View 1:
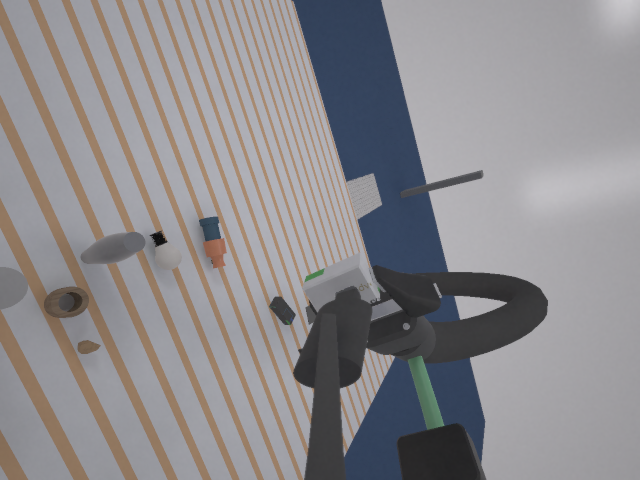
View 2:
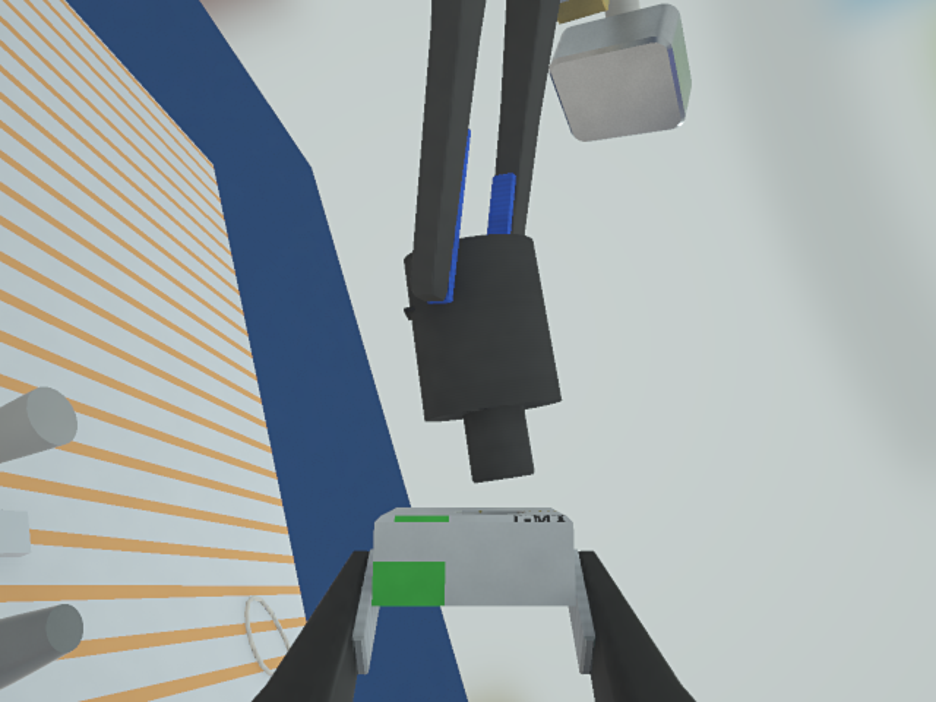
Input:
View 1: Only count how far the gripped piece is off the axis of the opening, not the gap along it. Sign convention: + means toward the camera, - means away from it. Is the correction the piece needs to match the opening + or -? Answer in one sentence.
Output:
The correction is -.

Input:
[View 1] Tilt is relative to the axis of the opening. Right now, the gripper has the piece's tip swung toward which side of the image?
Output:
Right

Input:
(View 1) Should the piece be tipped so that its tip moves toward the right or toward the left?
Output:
Its tip should move toward the left.

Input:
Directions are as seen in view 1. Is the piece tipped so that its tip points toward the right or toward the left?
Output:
Its tip points toward the right.

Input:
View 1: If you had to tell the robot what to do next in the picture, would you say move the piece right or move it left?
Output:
I'd say move it left.

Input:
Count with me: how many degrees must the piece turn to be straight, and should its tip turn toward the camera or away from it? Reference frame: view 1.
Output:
4 degrees, away from the camera.

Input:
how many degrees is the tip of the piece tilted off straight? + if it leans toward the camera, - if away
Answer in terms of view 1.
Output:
+4°

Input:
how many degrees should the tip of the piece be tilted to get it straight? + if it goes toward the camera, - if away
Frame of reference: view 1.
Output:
-4°
